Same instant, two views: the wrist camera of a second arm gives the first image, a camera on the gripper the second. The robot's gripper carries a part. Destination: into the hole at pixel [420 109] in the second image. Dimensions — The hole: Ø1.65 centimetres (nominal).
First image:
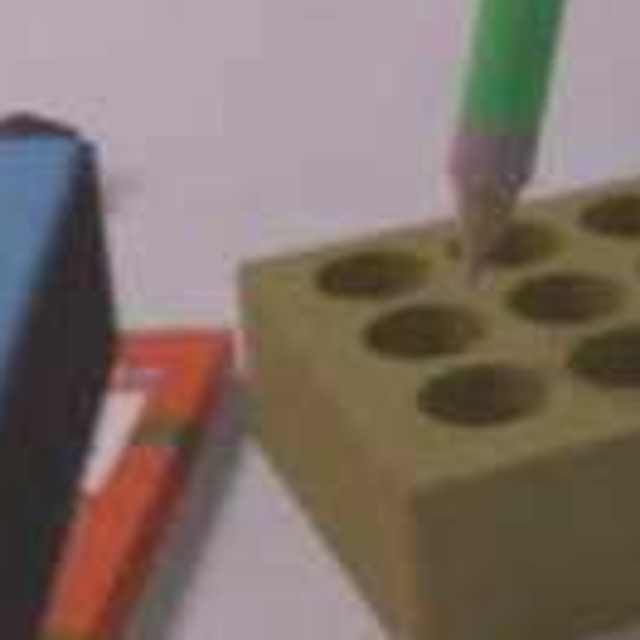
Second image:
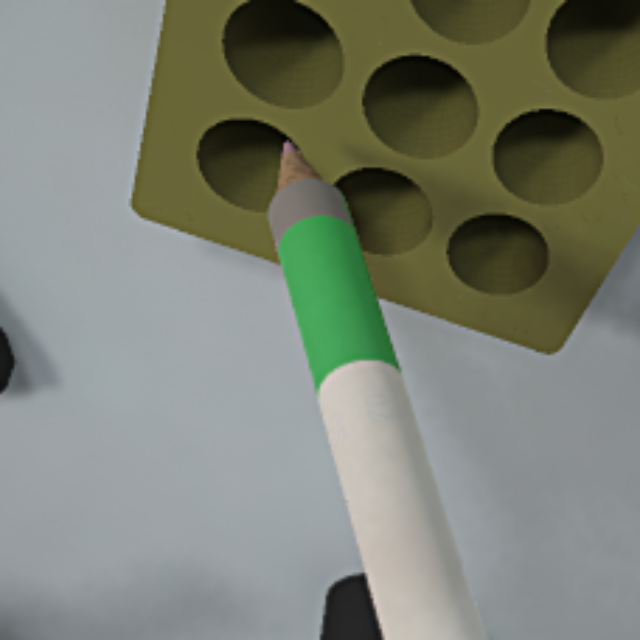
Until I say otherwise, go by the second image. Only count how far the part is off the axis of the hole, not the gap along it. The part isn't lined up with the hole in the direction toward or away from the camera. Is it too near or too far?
Too far

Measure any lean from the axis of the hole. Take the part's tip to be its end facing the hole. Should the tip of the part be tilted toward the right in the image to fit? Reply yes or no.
yes

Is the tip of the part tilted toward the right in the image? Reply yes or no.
no

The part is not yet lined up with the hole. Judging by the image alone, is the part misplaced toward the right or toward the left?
Toward the left

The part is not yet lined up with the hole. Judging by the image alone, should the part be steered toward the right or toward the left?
Toward the right
